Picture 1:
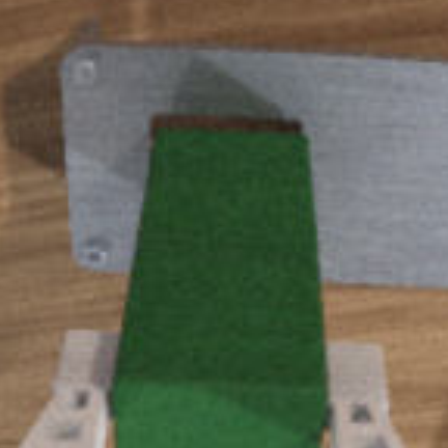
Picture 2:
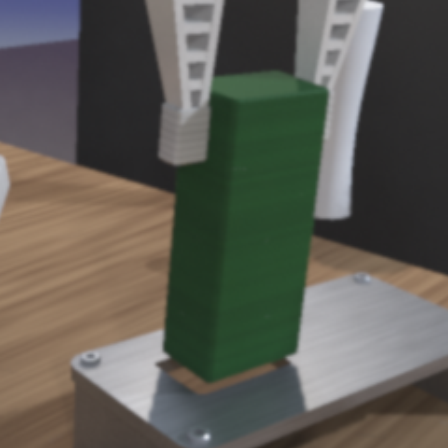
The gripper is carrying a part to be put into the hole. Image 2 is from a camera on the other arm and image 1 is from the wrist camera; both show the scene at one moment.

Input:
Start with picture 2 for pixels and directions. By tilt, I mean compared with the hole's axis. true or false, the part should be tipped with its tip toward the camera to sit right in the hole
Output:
true
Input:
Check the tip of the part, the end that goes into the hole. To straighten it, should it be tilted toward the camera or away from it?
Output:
Toward the camera
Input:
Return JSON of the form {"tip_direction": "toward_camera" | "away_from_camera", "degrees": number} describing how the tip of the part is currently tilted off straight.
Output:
{"tip_direction": "away_from_camera", "degrees": 2}
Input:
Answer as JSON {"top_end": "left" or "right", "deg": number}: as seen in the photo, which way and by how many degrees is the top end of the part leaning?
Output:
{"top_end": "right", "deg": 2}
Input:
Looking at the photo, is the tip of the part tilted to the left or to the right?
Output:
To the left.
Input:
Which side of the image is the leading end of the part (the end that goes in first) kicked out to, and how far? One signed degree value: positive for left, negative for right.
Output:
2°
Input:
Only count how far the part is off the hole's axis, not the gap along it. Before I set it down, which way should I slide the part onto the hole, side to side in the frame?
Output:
Left
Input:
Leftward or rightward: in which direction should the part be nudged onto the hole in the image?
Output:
Leftward
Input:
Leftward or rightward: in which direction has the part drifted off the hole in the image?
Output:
Rightward
